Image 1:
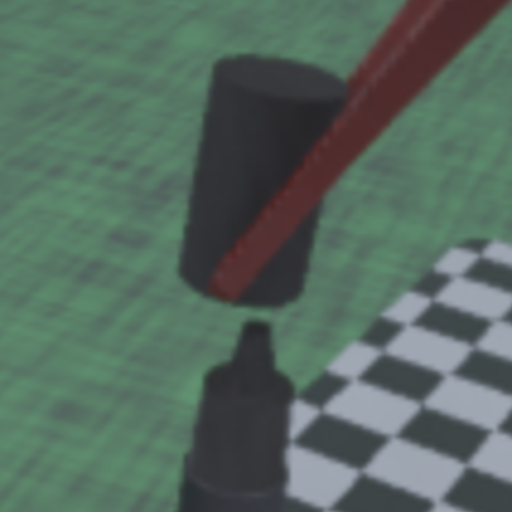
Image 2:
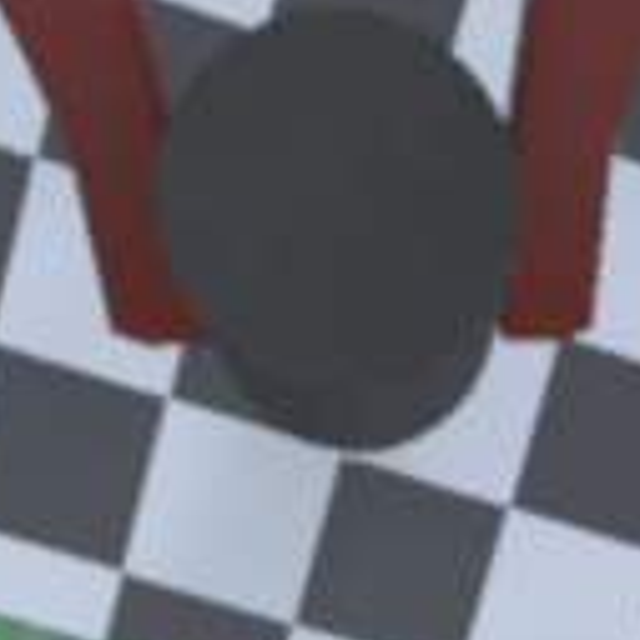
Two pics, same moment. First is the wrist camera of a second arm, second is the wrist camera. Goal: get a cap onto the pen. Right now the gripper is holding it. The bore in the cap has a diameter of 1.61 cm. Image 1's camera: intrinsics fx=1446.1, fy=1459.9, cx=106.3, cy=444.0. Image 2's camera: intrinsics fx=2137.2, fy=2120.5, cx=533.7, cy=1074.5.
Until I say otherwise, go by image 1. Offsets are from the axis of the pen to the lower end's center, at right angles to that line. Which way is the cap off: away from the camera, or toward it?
away
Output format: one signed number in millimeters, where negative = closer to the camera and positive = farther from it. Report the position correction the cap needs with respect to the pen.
-2.5
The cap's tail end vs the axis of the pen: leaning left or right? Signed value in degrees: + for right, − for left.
+3
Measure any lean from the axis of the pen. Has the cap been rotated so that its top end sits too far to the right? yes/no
yes
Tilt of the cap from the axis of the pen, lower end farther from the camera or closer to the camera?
closer
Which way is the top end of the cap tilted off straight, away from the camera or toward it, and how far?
Away from the camera, 3 degrees
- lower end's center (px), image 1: (239,280)
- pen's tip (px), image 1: (257,327)
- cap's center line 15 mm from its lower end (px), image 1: (259,182)
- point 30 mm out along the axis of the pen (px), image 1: (288,127)
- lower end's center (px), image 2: (354,306)
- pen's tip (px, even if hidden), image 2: (381,258)
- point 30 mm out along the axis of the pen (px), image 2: (404,172)
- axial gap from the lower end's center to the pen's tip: 5.7 mm
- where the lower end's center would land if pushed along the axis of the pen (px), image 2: (351,317)
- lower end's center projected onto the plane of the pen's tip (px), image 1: (234,315)
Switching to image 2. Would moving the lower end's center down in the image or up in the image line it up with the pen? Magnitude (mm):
3.8 mm up
